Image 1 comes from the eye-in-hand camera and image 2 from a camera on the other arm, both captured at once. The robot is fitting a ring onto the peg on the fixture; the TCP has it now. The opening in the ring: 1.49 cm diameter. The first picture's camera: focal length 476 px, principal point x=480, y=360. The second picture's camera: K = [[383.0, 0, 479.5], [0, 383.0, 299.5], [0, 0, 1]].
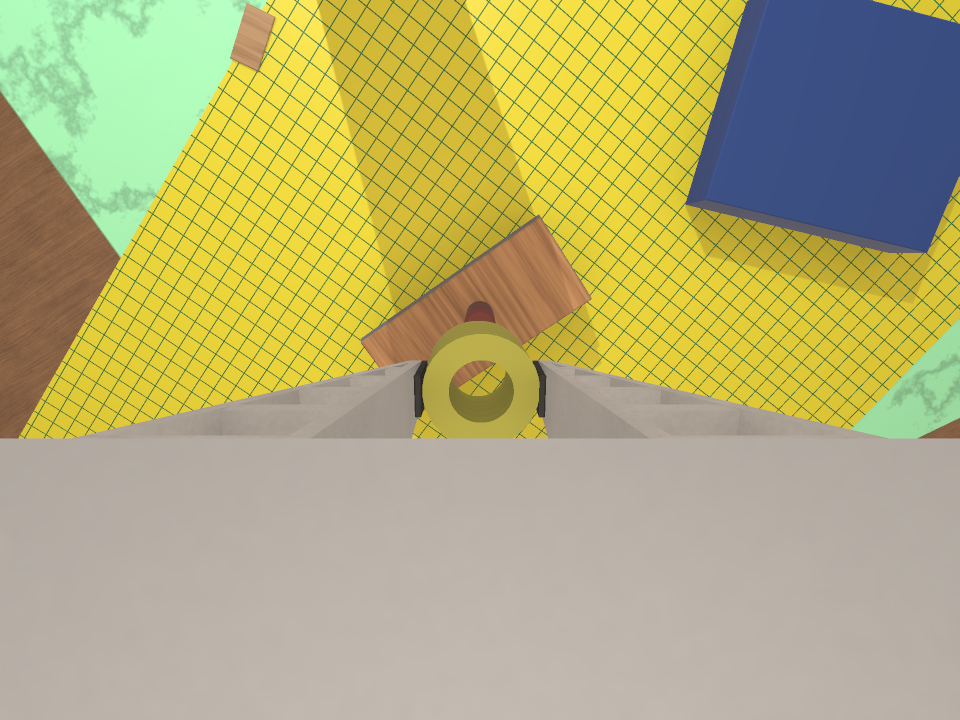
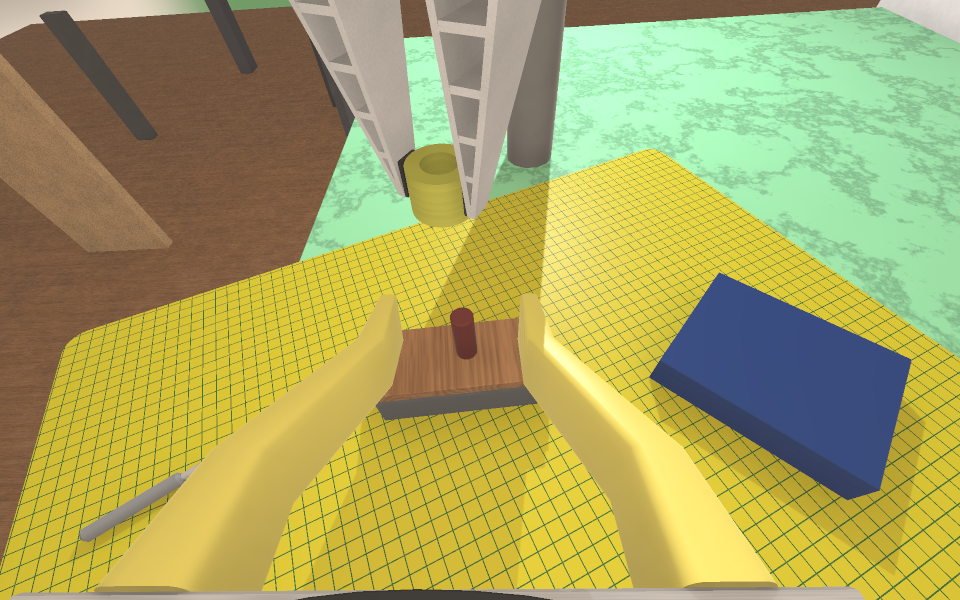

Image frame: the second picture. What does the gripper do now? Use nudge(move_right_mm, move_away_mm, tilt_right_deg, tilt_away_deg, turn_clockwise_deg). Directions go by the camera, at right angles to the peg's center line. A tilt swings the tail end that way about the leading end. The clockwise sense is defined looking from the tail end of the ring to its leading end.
nudge(0.3, -0.3, -2, 2, 0)
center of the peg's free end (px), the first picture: x=479, y=326
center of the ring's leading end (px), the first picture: x=478, y=369
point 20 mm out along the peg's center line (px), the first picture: x=479, y=333
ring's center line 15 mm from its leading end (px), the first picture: x=480, y=385
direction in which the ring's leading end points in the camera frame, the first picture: [-0.04, -0.22, 0.97]
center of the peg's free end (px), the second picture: x=461, y=315
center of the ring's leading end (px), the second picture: x=444, y=206
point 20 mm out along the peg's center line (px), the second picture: x=458, y=294
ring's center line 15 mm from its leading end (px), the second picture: x=440, y=175
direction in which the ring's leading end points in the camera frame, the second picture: [0.02, 0.60, 0.80]
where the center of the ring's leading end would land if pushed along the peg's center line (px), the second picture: x=460, y=315
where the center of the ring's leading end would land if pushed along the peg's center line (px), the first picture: x=478, y=326
